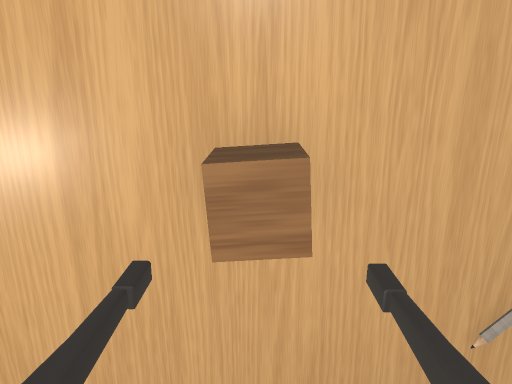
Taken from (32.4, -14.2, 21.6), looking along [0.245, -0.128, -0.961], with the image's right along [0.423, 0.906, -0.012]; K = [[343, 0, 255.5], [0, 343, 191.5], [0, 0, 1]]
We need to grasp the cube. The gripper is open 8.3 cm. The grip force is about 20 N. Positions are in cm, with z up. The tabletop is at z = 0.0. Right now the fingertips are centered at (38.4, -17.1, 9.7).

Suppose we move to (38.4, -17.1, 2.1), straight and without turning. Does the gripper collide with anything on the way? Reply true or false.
false

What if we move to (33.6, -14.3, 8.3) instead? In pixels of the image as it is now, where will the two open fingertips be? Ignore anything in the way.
(163, 122) and (381, 123)

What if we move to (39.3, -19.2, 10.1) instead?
(113, 314) and (326, 317)

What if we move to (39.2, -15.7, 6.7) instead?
(203, 240) and (380, 242)

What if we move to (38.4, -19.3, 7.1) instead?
(127, 260) and (305, 263)
